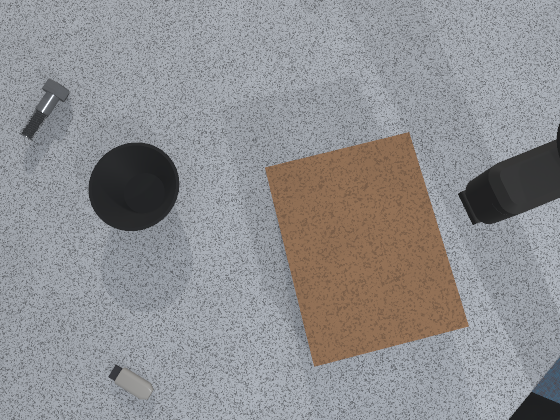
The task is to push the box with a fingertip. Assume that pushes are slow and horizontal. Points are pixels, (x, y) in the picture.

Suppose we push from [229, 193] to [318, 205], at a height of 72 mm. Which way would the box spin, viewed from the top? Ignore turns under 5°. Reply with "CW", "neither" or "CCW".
CW
